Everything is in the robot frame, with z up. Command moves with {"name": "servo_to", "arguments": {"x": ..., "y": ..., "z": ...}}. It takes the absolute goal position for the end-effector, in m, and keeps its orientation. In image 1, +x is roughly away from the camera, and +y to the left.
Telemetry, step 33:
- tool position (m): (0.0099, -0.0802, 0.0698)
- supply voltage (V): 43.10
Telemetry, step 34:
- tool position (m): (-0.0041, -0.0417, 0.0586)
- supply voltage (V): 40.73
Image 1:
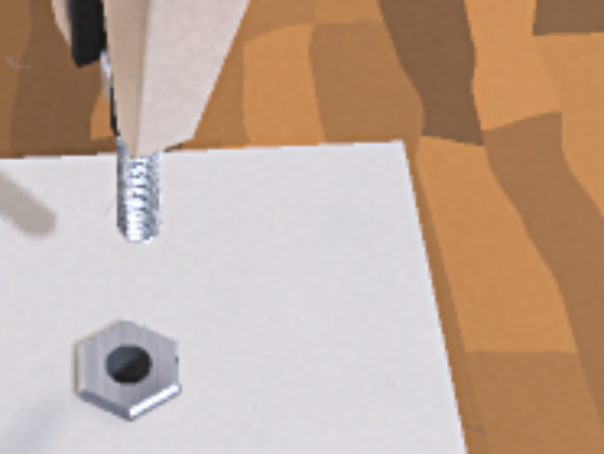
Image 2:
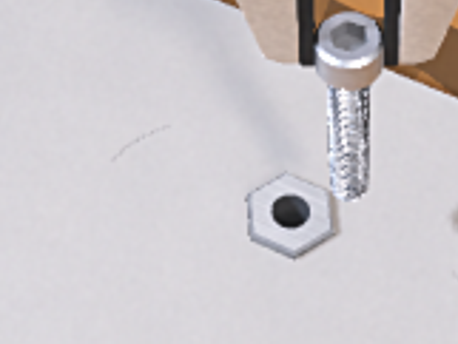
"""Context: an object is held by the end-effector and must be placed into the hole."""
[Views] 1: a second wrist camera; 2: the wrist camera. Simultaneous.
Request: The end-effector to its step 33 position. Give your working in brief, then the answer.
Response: Now at (-0.0041, -0.0417, 0.0586)
Move by (0.0140, -0.0385, 0.0112)
x: -0.0041 + 0.0140 = 0.0099
y: -0.0417 - 0.0385 = -0.0802
z: 0.0586 + 0.0112 = 0.0698
Answer: {"name": "servo_to", "arguments": {"x": 0.0099, "y": -0.0802, "z": 0.0698}}

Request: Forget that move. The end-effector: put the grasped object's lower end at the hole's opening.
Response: {"name": "servo_to", "arguments": {"x": -0.0104, "y": -0.0402, "z": 0.0462}}
